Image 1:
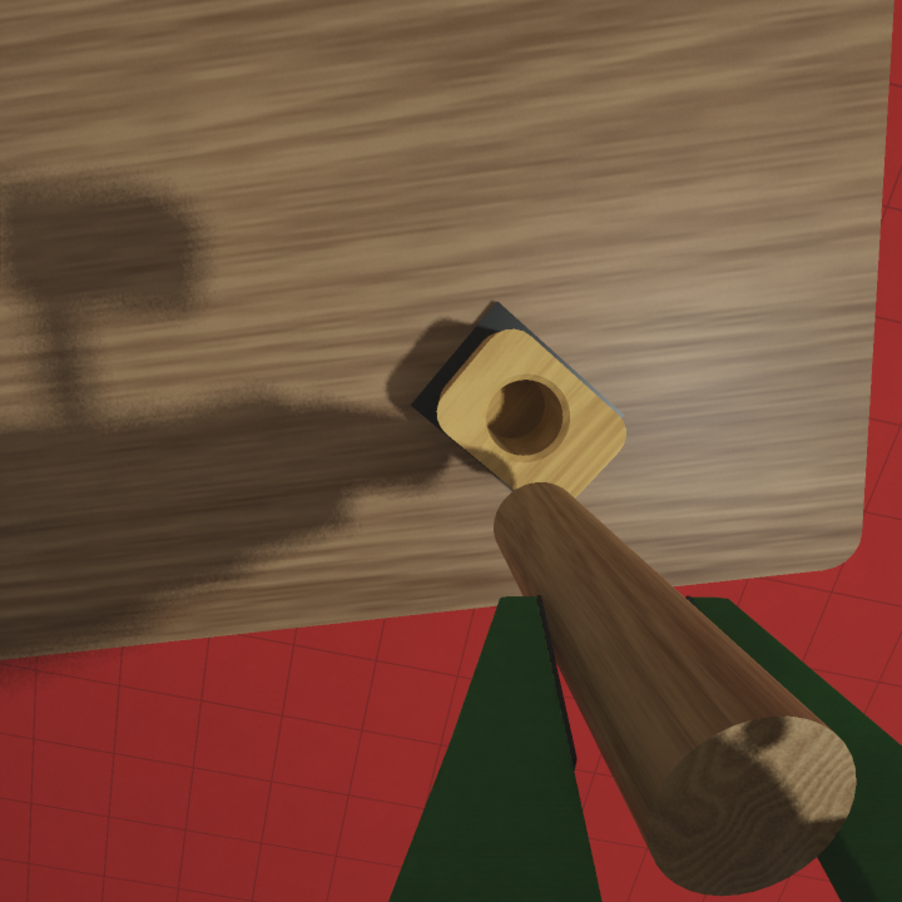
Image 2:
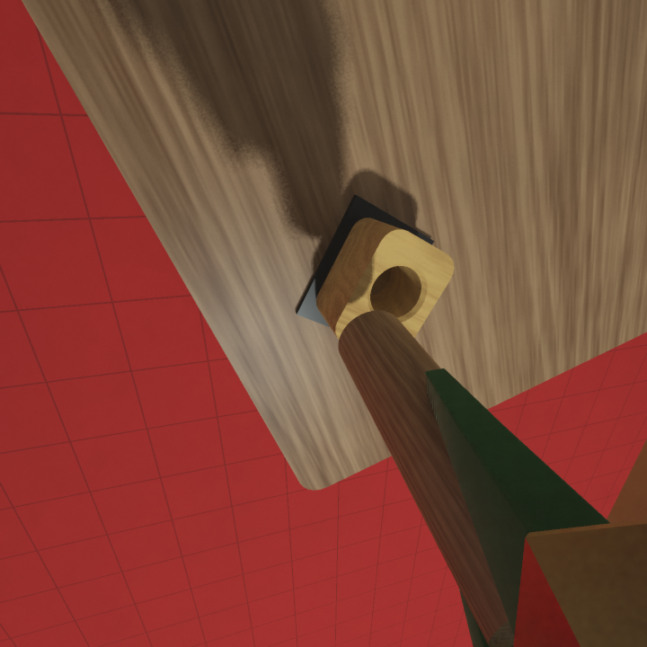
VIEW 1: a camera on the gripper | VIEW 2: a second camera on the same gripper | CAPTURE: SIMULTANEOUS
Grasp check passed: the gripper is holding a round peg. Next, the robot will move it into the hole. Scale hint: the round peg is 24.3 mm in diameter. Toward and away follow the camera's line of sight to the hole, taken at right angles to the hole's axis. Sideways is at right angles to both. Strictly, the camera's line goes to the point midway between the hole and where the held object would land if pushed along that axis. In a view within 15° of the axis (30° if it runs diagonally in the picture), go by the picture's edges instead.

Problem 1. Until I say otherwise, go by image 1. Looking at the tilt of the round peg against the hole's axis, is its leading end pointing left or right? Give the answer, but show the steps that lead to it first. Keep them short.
Leading end at (537, 524)
50 mm back along its center line: (621, 635)
If it were straight, that would be at (587, 630)
The difference has a component of 34.7 px right
At about 5.84 px/mm, that's 34.7 / 5.84 = 5.9 mm
Its back end leans asin(5.9 / 50) = 7° that way, so its leading end points left
=> Left
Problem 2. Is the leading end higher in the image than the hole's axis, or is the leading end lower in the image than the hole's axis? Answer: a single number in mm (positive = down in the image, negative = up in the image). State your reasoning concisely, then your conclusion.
Leading end at (537, 524), hole at (525, 419)
Gap along the axis ≈ 28.6 mm
Pushed straight in, it lands at (522, 493)
Its miss has a component of 74.5 px down in the image
Scale that way ≈ 3.01 px/mm
Offset = 74.5 / 3.01 = 24.8 mm
=> 24.8
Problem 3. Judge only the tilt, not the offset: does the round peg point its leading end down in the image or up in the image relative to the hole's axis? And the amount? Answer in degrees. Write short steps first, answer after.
Leading end at (537, 524)
50 mm back along its center line: (621, 635)
If it were straight, that would be at (587, 630)
The difference has a component of 6.5 px down in the image
At about 5.26 px/mm, that's 6.5 / 5.26 = 1.2 mm
Its back end leans asin(1.2 / 50) = 1° that way, so its leading end points up in the image
=> Up, 1°
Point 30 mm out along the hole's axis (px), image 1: (542, 436)
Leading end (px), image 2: (370, 340)
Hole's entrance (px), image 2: (398, 294)
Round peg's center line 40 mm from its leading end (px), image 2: (427, 423)
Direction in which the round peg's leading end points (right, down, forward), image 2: [-0.26, -0.51, 0.82]
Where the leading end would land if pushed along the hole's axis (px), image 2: (345, 310)
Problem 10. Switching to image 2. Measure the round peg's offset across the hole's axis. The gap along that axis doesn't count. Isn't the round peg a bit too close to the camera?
Yes
